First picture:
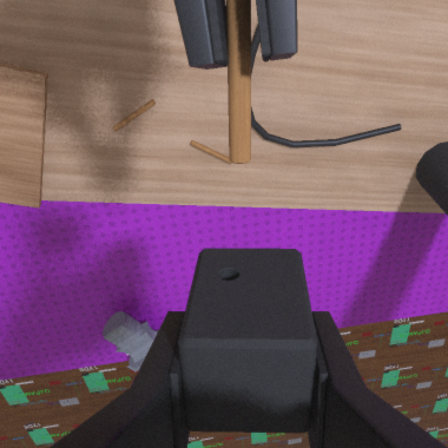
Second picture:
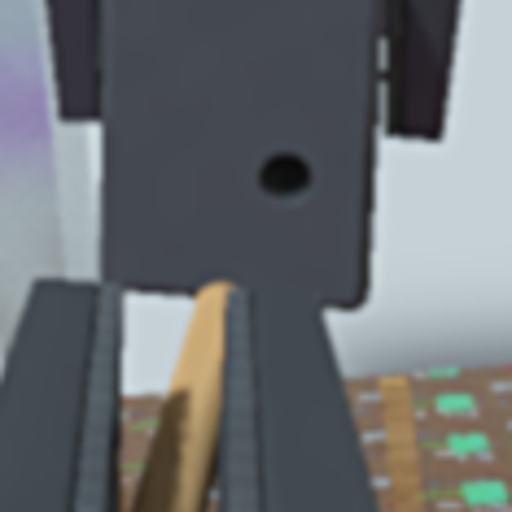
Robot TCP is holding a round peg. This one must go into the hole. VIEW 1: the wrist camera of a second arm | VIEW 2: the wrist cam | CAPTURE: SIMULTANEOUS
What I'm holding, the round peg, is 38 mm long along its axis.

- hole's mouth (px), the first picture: (228, 274)
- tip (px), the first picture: (240, 160)
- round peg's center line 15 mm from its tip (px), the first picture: (239, 81)
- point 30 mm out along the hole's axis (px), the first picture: (225, 136)
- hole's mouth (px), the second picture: (285, 178)
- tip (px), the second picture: (223, 309)
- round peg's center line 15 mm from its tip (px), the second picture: (196, 409)
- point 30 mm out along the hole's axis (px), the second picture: (253, 313)
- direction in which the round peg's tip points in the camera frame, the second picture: [0.16, -0.18, 0.97]
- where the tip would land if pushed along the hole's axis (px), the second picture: (254, 200)
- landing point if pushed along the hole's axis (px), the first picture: (241, 268)
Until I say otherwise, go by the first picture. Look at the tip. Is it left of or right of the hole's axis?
right
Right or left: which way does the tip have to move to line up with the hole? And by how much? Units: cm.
0.3 cm left
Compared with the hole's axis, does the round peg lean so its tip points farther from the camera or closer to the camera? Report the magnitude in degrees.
2° closer
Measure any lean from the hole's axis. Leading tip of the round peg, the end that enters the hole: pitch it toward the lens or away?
Away
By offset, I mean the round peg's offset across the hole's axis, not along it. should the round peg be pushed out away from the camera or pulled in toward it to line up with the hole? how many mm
pulled in toward the camera, 2 mm
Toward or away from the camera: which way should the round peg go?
Toward the camera
